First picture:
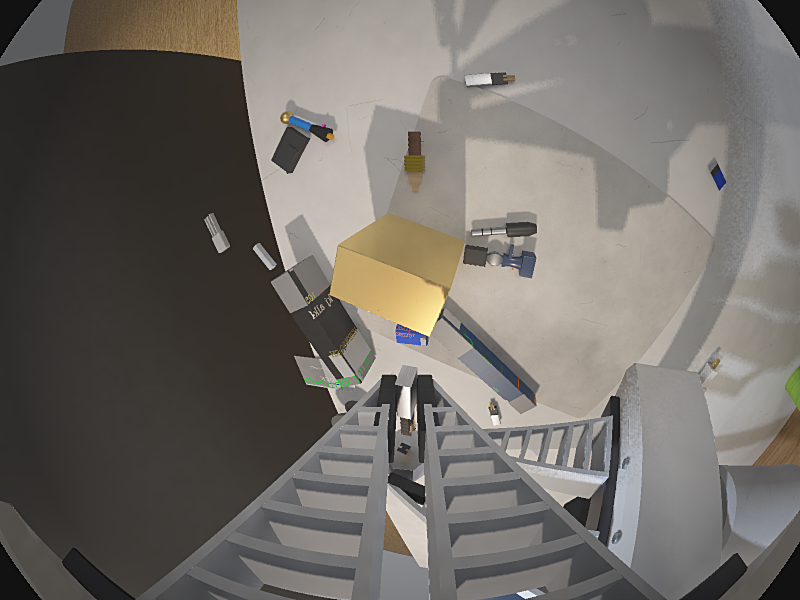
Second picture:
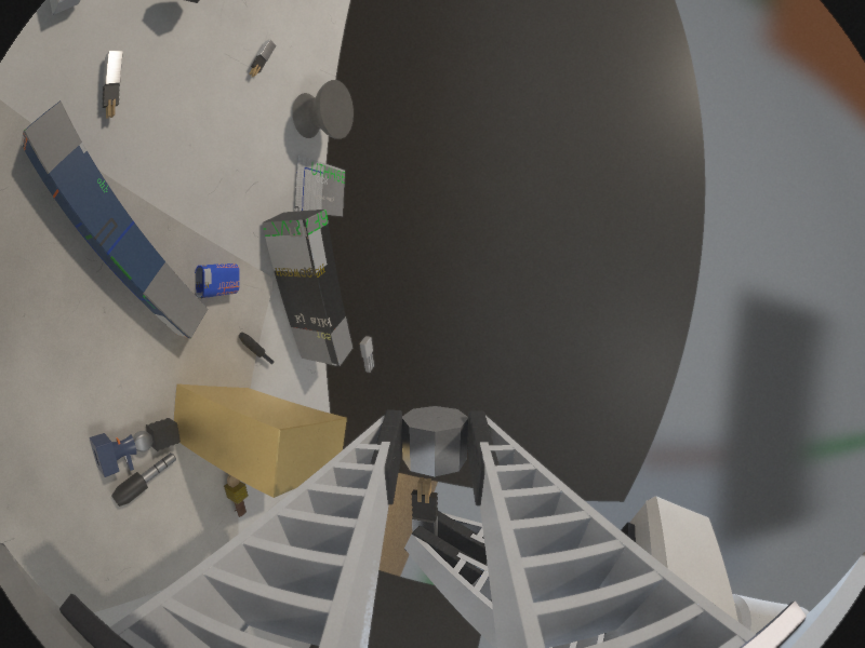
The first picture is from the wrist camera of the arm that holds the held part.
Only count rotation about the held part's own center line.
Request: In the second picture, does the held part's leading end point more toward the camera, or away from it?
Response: toward
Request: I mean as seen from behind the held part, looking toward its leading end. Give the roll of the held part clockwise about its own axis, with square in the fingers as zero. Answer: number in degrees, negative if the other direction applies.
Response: 16
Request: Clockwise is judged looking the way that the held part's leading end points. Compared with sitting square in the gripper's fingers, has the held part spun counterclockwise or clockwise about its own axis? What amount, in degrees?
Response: clockwise, 16 degrees
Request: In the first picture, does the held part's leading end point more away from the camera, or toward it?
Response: away
